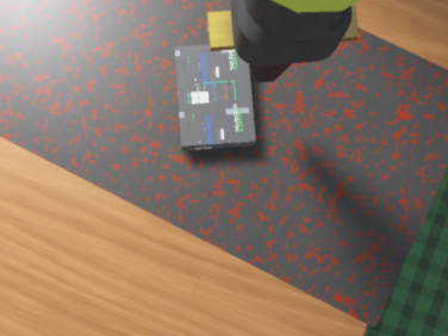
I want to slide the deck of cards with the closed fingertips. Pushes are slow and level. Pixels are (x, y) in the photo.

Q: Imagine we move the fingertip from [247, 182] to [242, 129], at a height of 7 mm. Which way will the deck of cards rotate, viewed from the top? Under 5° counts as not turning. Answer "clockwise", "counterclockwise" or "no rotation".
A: counterclockwise
